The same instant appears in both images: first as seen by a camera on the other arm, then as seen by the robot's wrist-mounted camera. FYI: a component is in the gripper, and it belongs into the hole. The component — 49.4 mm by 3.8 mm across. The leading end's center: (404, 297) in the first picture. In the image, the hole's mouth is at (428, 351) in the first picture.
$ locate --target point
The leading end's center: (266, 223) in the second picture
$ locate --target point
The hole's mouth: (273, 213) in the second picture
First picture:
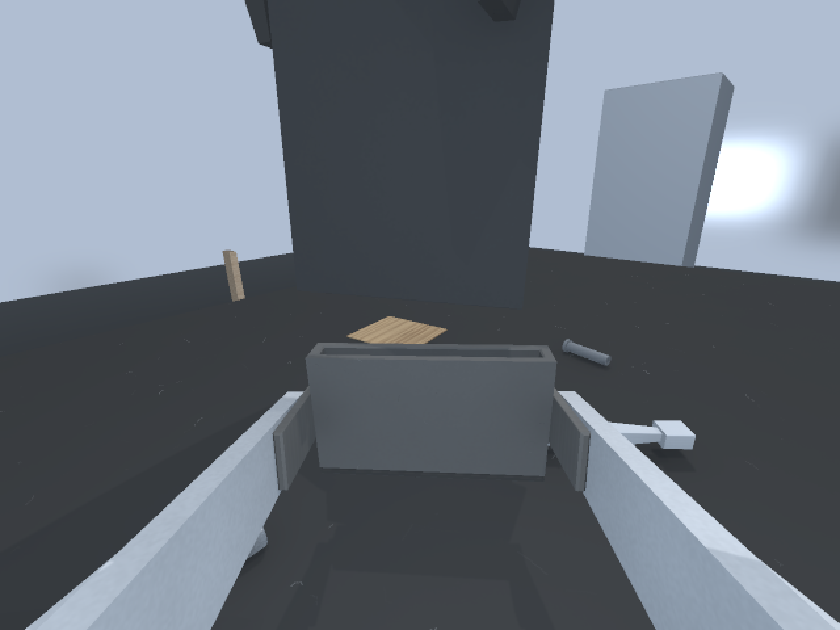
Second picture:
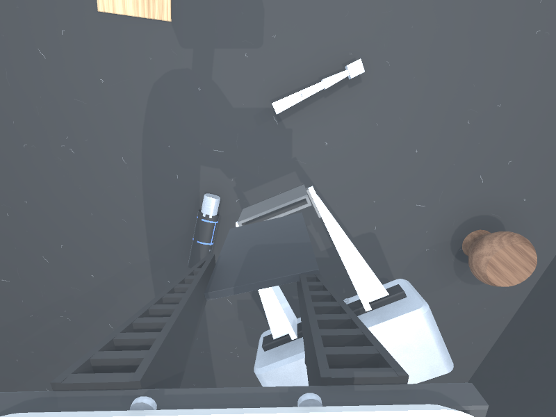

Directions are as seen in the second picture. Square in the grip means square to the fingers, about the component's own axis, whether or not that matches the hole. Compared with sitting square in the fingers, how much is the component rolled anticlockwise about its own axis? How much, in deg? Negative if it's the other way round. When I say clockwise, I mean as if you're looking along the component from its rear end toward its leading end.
+13

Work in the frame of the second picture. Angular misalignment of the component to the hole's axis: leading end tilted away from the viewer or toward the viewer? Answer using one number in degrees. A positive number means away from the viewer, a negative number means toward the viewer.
+1

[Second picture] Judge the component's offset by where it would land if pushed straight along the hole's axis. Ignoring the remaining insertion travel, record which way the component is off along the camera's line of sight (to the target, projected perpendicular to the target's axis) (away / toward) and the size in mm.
Away, 2.5 mm

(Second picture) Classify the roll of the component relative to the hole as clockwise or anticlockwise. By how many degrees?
10° clockwise

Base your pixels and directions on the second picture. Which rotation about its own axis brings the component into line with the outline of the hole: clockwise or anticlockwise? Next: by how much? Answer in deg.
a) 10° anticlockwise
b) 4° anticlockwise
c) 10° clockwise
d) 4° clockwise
a

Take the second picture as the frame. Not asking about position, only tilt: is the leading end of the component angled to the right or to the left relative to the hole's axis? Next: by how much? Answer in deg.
2° left

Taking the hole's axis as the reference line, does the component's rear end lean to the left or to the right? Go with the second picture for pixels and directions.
right
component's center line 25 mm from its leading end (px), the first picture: (403, 173)
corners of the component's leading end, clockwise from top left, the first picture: (297, 290), (305, 286), (522, 304), (522, 310)
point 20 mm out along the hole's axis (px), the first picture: (427, 264)
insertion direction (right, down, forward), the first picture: [0.02, 0.94, 0.33]
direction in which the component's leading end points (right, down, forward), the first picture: [-0.01, 0.94, 0.34]
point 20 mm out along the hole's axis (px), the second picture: (273, 224)
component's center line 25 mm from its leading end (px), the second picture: (265, 238)
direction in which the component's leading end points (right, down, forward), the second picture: [-0.01, -0.31, 0.95]
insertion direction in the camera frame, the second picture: [0.02, -0.32, 0.95]
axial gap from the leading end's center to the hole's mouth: 12.7 mm
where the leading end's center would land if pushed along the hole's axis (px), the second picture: (267, 216)
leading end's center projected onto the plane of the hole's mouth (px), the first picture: (406, 351)

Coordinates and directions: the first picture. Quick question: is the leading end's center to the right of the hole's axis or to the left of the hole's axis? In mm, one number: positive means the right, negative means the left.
-5.1

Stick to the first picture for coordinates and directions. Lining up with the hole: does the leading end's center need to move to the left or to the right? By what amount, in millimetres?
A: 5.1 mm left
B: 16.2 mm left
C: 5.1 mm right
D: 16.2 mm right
C
